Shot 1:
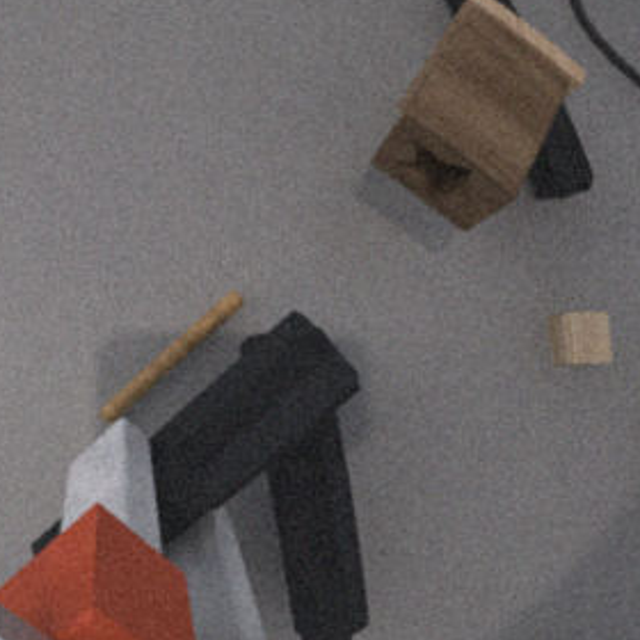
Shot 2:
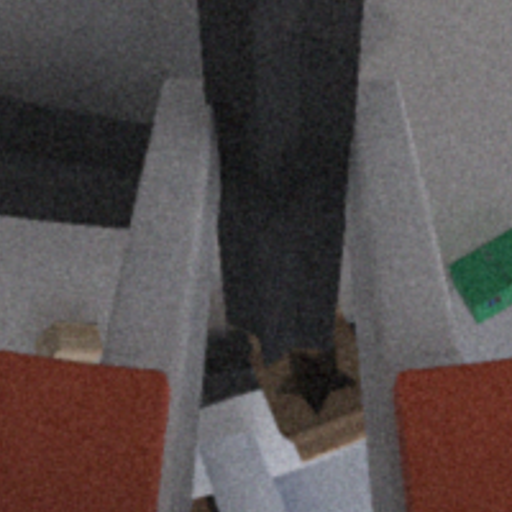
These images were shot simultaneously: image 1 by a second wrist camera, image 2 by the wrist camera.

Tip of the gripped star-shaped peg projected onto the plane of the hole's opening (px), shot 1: (438, 177)
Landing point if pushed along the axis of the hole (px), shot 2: (314, 375)

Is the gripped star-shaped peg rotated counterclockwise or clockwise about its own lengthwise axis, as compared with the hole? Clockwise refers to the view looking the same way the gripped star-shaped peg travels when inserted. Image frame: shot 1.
Clockwise
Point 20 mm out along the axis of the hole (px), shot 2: (305, 361)
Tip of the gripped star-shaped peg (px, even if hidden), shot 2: (284, 326)
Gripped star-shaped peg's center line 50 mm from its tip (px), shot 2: (284, 187)
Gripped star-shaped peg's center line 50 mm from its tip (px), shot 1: (181, 479)

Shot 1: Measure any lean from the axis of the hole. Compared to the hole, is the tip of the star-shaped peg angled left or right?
Right.

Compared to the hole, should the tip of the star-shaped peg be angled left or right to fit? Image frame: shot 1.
Left.
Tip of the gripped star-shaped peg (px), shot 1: (333, 347)

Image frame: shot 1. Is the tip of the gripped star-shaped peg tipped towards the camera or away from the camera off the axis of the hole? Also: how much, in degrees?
Towards, 8 degrees
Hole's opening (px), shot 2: (314, 376)
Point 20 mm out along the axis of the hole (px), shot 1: (405, 232)
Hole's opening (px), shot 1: (438, 177)
